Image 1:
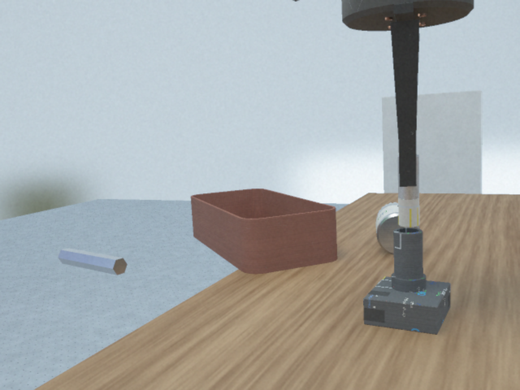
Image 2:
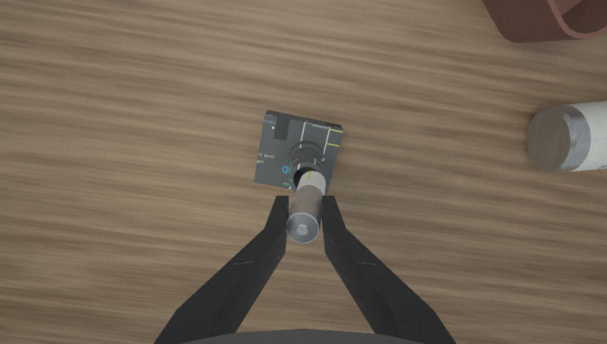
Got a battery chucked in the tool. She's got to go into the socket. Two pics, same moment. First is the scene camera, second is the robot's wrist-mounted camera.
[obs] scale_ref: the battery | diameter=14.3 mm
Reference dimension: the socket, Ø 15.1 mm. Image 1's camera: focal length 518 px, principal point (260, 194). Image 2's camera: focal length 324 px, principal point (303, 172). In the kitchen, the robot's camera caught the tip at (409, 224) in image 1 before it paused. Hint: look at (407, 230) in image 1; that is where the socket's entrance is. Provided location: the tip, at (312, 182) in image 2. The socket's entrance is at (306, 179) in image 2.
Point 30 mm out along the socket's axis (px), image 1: (407, 188)
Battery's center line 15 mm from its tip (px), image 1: (408, 204)
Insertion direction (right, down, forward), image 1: [0.05, 0.99, 0.14]
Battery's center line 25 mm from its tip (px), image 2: (308, 202)
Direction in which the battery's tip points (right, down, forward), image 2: [0.11, -0.34, 0.93]
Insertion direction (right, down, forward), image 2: [0.01, -0.34, 0.94]
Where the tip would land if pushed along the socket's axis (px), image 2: (312, 180)
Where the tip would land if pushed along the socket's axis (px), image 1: (409, 229)
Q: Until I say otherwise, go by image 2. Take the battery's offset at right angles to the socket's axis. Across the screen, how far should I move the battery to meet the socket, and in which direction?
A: 3.4 mm to the left
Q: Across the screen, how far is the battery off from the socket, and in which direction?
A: 3.4 mm to the right
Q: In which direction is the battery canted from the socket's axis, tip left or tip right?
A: Right
